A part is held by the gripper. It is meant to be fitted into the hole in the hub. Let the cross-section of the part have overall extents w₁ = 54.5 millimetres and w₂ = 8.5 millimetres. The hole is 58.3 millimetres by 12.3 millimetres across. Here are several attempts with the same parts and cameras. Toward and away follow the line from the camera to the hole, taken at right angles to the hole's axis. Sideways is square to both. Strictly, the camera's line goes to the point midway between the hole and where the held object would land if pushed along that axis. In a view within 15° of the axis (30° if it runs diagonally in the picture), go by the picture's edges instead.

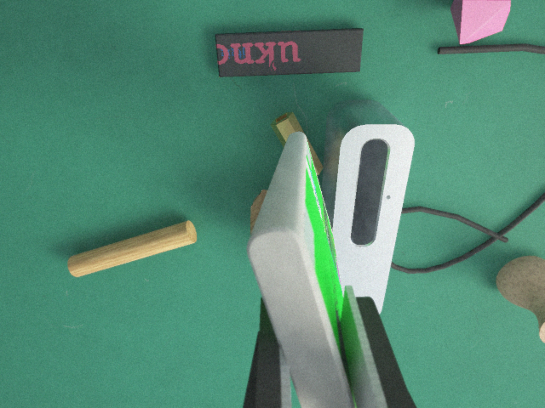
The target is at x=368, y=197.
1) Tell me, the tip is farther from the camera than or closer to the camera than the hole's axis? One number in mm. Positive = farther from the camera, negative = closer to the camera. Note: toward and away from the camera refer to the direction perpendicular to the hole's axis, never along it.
-19.2
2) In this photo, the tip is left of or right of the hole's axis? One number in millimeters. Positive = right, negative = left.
-23.8
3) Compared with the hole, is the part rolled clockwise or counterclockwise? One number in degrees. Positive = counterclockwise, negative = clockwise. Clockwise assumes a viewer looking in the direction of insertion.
17

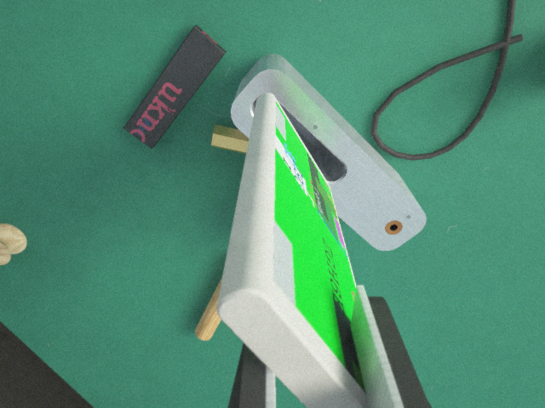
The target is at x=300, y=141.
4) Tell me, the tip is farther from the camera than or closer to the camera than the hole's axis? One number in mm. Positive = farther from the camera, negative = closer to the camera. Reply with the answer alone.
-3.9
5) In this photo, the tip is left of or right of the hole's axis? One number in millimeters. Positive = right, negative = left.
-2.9
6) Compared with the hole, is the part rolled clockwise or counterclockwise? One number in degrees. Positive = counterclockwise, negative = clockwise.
-15

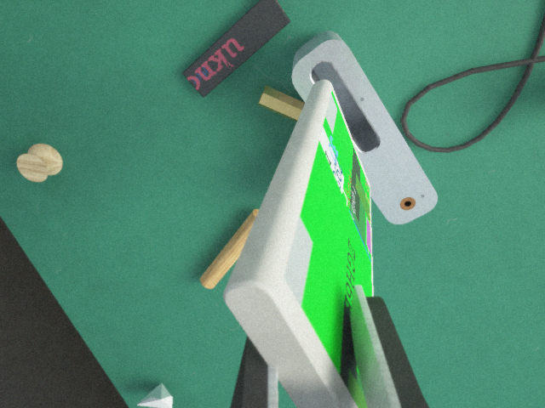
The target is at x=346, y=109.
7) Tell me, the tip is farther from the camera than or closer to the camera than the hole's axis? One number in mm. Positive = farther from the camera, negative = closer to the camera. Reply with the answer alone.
-4.2
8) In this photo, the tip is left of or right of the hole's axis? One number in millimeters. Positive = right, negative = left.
-6.2
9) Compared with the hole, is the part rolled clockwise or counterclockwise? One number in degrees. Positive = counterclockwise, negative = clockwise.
-12

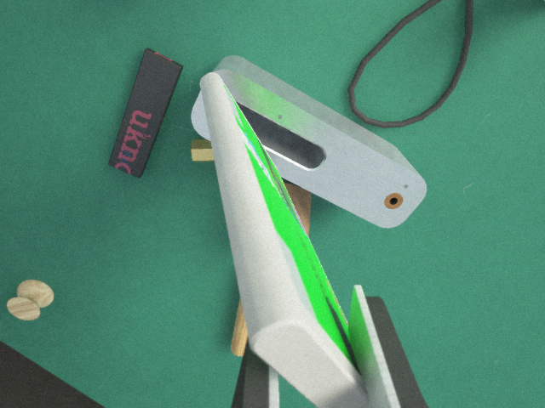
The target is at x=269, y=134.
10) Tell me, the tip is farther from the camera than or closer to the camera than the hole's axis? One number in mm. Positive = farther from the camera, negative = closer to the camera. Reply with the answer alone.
-5.7
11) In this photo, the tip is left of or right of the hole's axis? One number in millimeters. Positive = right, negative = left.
-12.4
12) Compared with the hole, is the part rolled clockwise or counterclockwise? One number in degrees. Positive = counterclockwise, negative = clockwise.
-32

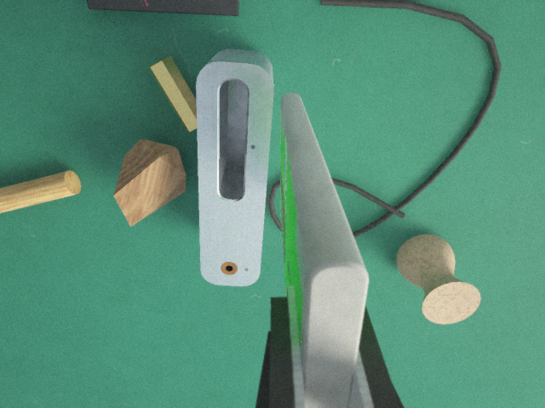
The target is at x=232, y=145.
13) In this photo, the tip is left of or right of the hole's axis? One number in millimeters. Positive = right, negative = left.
26.5
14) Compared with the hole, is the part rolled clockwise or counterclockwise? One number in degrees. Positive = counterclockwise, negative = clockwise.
4

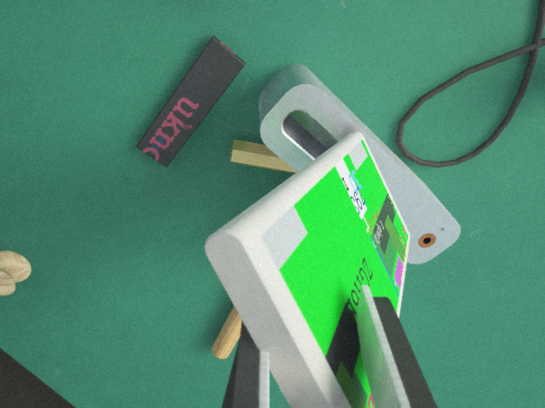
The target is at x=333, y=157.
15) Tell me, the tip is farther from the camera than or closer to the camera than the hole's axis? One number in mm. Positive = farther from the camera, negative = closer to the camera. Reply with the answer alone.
17.3
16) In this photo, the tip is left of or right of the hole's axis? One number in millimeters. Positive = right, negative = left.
10.5
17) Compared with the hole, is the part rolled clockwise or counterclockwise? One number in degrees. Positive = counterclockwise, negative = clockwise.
-16

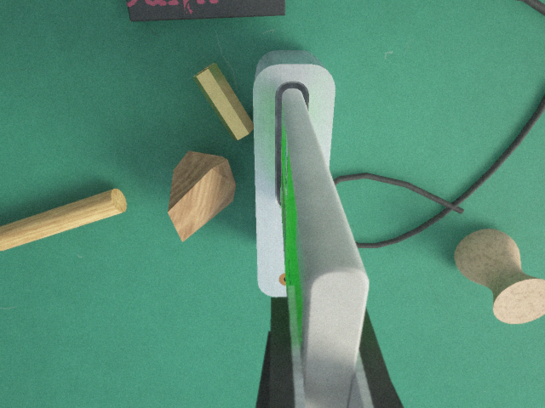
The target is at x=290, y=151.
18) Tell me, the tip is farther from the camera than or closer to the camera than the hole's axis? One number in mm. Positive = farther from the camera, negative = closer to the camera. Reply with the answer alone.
0.0
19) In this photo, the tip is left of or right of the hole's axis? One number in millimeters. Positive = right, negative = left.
0.0
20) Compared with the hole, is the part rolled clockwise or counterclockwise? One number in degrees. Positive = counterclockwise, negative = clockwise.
0
